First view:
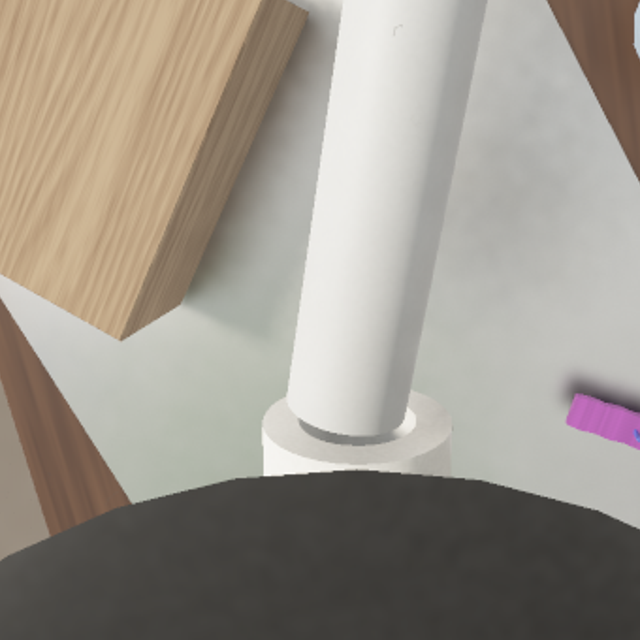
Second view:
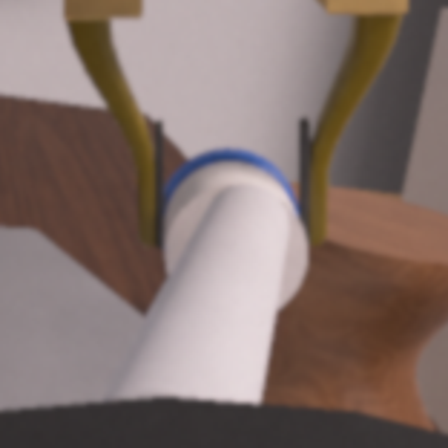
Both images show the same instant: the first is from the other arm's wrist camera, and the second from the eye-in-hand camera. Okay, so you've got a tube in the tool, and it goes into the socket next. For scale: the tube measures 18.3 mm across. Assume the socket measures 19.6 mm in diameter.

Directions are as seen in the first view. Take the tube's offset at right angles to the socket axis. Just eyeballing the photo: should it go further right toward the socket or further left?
It should go further right.
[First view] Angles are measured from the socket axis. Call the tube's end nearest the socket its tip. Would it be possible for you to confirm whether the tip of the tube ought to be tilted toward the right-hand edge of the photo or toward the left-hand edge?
It ought to be tilted toward the right-hand edge.
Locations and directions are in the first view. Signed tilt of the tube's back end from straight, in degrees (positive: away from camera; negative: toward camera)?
-3°
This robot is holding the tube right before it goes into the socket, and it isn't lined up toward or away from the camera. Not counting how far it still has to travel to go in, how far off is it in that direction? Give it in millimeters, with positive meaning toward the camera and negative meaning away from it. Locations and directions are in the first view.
+8.0 mm
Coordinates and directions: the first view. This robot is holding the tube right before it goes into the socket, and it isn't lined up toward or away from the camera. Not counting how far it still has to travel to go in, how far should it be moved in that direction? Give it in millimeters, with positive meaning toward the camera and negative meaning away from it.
-8.0 mm
